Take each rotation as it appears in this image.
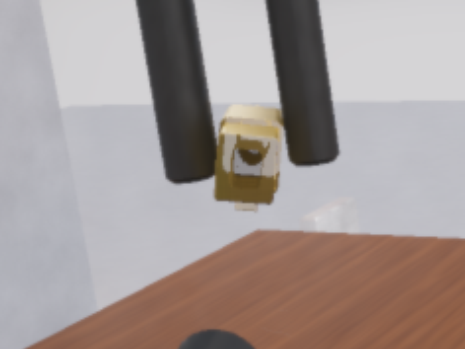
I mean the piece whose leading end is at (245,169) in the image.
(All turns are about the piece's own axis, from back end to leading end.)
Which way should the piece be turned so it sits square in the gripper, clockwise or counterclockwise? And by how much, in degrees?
Counterclockwise, 13°
